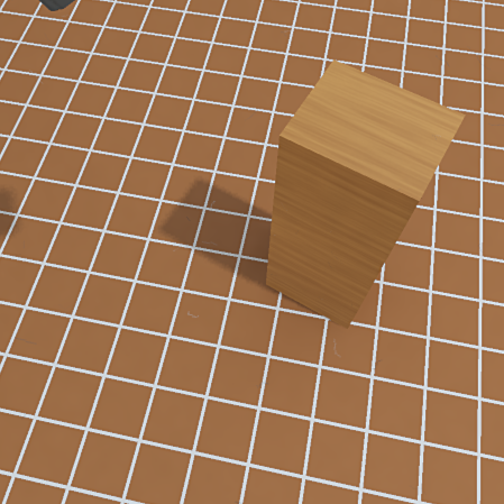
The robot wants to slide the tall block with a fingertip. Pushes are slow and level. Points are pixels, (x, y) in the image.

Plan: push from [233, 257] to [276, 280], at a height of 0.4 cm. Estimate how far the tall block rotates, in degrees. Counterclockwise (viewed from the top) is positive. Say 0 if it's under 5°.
22
